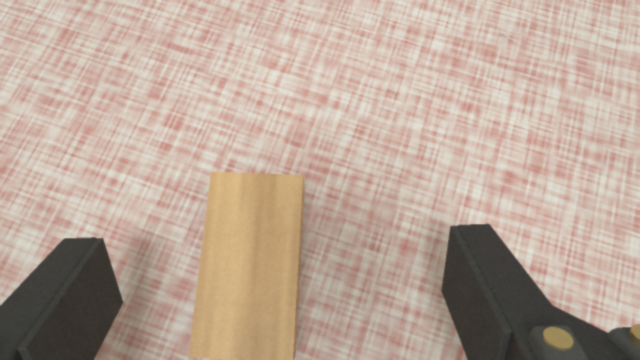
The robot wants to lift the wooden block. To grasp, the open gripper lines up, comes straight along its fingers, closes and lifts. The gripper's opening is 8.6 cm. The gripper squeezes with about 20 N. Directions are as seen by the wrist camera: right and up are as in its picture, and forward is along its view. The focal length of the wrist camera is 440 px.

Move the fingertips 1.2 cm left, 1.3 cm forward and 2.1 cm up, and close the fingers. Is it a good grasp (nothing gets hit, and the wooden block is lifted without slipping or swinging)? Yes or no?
No
